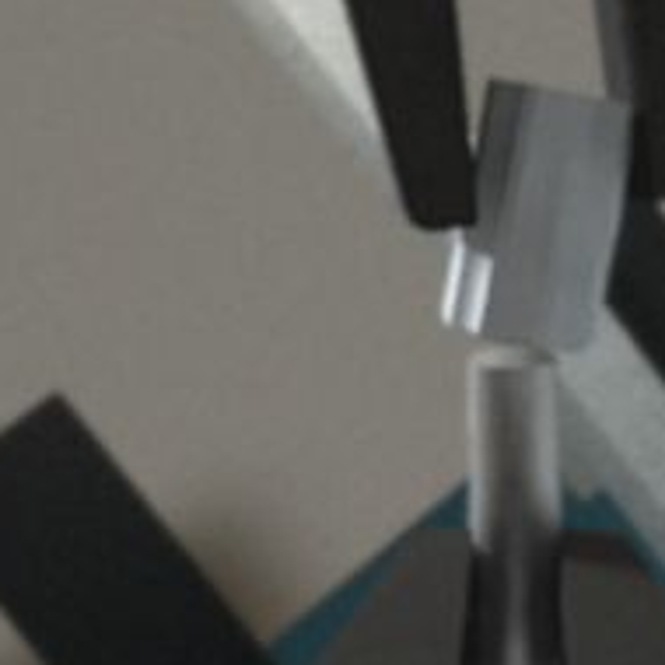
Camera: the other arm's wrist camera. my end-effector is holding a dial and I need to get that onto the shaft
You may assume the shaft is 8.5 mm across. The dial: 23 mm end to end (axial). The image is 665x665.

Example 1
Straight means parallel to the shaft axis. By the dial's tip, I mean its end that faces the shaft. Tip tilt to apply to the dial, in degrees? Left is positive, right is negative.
-11.7°
